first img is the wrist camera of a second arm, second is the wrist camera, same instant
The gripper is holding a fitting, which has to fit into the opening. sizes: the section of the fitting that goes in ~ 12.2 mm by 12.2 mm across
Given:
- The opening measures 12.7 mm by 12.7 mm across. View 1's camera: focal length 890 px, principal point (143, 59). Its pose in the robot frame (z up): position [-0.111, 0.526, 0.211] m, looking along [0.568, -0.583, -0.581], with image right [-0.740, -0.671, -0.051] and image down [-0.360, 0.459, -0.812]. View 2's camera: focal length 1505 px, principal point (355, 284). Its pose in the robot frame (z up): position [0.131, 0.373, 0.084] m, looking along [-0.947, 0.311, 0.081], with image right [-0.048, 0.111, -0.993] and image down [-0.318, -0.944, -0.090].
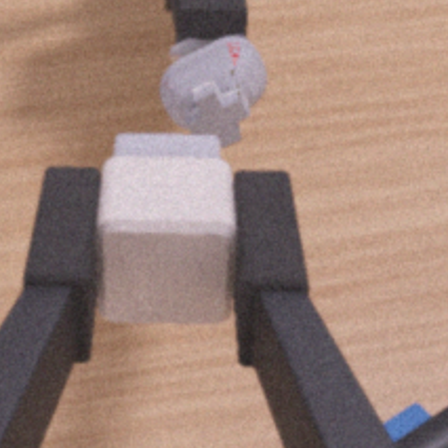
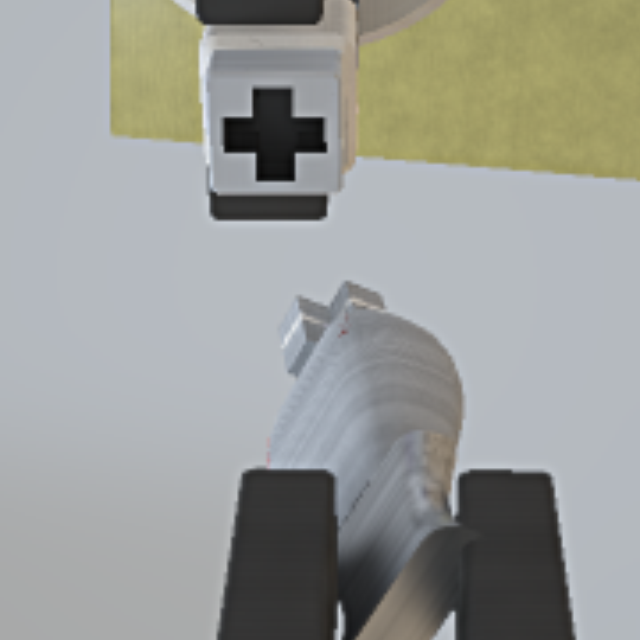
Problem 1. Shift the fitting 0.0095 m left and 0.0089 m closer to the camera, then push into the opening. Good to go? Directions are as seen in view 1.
Not yet. Swing the fitting's back end 9.5° closer to the camera, pivoting on its tip. Twist it 28.9° counterclockwise, as seen from its back end. Then make that move, and guide it straight in.

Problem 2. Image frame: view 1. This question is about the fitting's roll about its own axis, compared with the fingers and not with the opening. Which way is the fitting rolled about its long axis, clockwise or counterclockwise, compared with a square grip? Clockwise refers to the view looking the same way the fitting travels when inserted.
clockwise
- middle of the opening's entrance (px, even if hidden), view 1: (166, 174)
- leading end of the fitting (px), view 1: (218, 120)
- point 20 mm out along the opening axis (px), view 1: (167, 107)
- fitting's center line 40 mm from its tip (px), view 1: (208, 50)
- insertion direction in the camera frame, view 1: [-0.03, 0.50, -0.86]
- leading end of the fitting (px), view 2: (336, 328)
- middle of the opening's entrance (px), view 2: (274, 135)
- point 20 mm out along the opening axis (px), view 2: (262, 213)
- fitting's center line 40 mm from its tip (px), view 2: (398, 570)
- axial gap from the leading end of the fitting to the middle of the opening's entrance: 0.0283 m
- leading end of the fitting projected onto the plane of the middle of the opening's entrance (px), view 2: (343, 206)
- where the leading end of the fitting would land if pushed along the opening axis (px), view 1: (224, 215)

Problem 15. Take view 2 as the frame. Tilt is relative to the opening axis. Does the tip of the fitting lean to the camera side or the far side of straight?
It leans to the far side, by 1.6°.

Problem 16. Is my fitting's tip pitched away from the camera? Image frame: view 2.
Yes.
